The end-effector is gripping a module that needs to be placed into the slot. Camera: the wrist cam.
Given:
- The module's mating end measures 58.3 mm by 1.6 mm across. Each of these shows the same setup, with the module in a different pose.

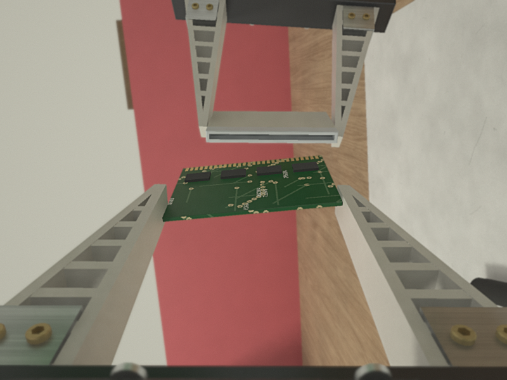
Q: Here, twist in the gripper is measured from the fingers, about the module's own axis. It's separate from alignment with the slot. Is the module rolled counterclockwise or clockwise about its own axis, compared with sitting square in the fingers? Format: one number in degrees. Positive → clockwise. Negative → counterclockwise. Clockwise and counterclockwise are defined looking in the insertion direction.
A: -6

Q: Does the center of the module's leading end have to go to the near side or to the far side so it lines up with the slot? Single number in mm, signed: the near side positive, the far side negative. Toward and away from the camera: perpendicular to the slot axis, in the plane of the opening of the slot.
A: 3

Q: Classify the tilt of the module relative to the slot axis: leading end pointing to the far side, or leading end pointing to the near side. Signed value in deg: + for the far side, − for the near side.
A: 0

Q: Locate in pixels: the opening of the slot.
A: (271,137)

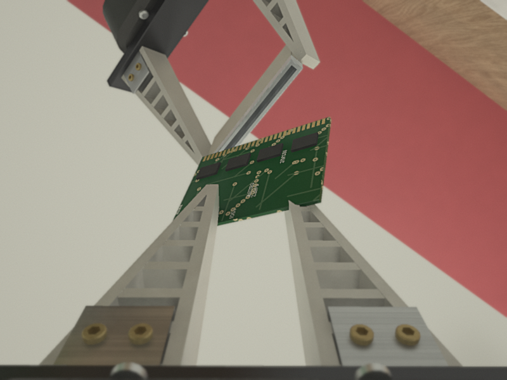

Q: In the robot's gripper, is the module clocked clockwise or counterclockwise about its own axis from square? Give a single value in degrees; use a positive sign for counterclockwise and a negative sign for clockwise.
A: 28

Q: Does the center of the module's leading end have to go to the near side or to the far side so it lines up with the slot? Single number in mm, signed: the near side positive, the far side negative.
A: 3

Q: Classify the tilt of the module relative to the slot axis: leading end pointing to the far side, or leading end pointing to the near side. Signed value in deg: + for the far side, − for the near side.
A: -13

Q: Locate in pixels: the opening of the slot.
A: (248,124)

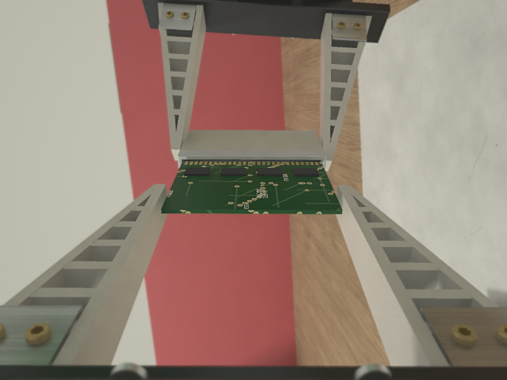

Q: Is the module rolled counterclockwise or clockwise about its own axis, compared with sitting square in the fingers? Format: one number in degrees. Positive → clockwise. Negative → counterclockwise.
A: 0

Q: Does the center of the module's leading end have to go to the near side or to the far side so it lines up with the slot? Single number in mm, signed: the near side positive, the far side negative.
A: 0

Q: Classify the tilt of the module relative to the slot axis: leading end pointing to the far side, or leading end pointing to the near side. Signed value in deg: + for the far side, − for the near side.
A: 0

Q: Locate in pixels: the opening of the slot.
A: (252,162)

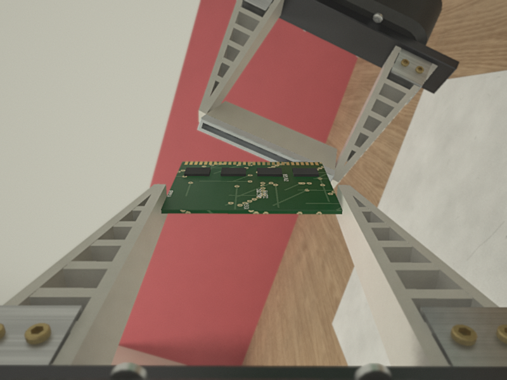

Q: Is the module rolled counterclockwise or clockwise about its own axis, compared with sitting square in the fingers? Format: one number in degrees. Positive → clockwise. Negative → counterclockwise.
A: 0

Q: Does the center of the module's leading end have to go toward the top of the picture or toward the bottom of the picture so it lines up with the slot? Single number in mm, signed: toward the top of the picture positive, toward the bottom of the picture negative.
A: 3

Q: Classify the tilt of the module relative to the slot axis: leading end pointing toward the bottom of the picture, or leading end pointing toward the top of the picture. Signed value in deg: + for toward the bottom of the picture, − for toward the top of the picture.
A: -1

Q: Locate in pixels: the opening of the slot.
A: (264,152)
